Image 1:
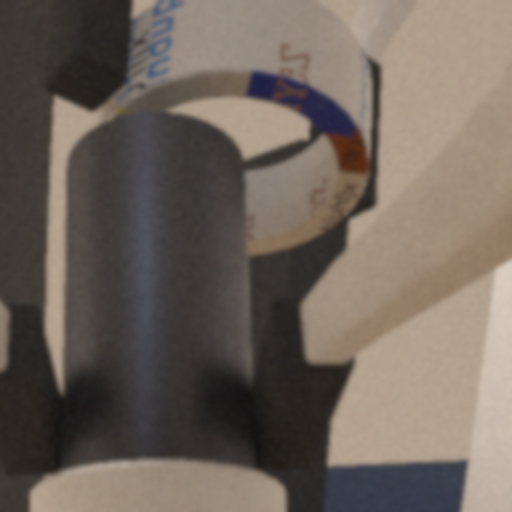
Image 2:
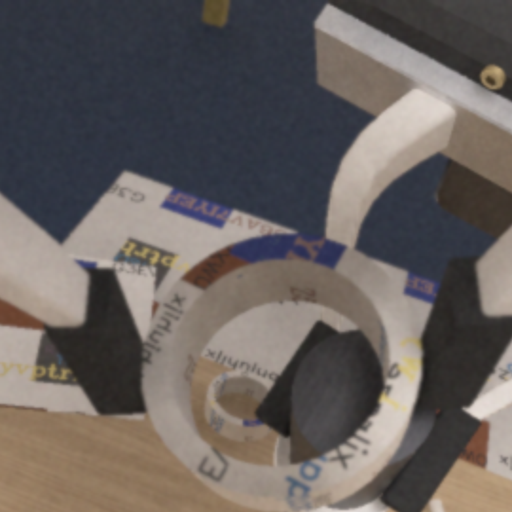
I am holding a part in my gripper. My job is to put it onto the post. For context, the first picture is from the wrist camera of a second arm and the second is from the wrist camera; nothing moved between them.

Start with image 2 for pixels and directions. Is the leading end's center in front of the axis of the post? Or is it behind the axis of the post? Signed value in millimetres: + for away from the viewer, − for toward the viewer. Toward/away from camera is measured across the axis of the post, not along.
-2.7
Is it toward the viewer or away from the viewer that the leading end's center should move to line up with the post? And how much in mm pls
2.7 mm away
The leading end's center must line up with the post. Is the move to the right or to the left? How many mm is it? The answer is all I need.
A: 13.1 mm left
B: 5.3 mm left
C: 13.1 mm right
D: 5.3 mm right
C
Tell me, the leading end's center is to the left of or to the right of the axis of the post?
Left
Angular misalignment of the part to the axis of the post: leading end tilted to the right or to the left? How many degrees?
5 degrees right
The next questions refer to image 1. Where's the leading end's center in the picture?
x=228, y=179
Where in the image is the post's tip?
x=155, y=174
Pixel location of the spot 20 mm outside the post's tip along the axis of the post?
x=154, y=49
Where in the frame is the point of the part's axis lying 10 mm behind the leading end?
x=231, y=122
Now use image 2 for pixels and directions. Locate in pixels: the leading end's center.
x=285, y=390
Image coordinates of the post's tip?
x=364, y=396
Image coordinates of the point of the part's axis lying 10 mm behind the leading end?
x=279, y=368
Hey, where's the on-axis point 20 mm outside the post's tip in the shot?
x=380, y=352
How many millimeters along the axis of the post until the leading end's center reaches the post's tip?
4.5 mm
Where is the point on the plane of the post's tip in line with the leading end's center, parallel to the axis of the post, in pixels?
x=285, y=398
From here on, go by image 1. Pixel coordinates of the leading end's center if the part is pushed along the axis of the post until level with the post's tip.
x=229, y=206
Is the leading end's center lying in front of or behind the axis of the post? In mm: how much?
8.3 mm behind
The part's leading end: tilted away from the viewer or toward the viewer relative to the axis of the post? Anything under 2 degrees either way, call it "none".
Toward
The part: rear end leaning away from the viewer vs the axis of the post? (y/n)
Yes
